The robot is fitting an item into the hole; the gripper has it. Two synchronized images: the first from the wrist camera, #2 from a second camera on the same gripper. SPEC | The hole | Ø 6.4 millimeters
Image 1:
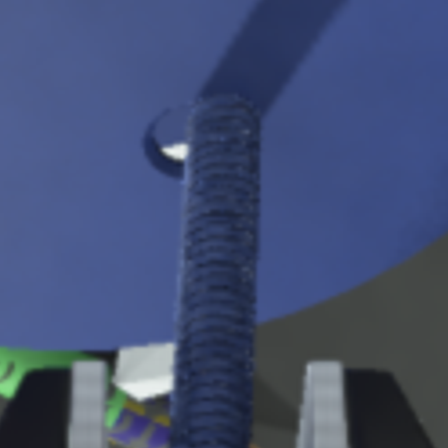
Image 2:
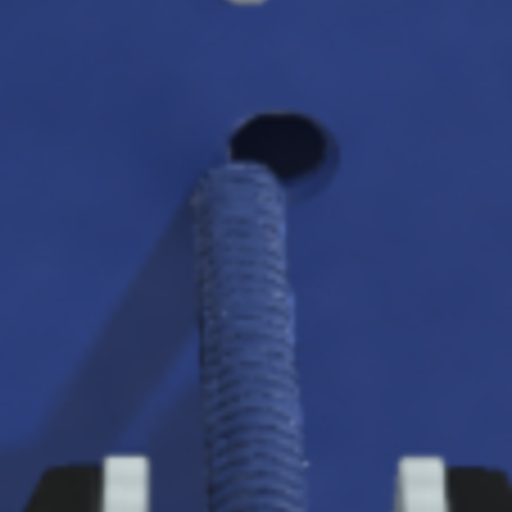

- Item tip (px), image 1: [224, 119]
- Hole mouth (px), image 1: [192, 142]
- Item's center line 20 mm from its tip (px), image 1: [215, 303]
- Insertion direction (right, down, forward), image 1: [0.08, -0.80, 0.59]
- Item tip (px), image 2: [237, 195]
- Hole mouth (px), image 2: [276, 160]
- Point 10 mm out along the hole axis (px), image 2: [278, 267]
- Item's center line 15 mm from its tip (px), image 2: [247, 352]
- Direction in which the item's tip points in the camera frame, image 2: [0.05, -0.78, 0.62]
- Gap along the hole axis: 0.3 mm
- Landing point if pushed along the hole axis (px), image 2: [237, 192]
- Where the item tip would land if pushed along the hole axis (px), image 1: [224, 116]
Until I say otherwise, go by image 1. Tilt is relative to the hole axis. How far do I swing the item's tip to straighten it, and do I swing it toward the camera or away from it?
2°, away from the camera
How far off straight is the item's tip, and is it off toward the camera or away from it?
2°, toward the camera
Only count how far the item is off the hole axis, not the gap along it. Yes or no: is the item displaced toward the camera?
Yes
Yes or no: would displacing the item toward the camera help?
No
